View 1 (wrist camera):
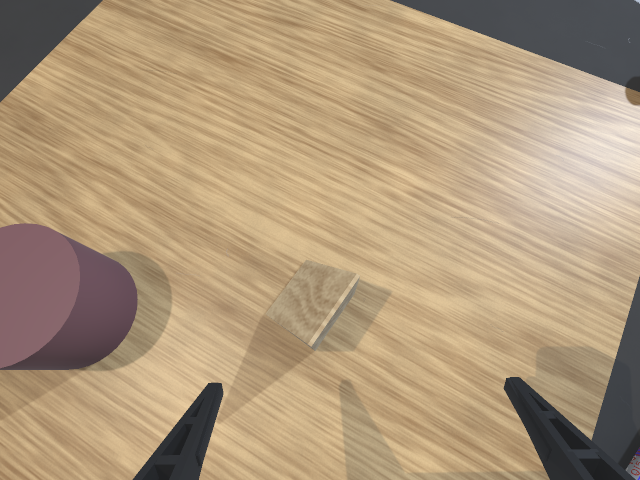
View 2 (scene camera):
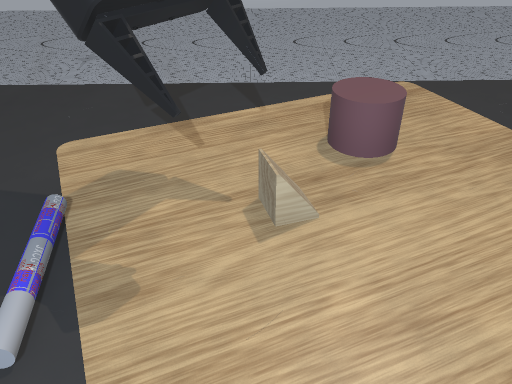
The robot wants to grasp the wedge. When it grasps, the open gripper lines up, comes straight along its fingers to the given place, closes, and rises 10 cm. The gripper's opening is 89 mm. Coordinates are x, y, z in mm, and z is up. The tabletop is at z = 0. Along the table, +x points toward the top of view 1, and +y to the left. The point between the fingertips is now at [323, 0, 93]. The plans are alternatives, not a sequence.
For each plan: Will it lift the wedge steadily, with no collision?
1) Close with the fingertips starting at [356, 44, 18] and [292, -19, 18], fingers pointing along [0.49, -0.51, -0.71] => No.
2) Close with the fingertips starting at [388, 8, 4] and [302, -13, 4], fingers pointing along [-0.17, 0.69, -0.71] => No.
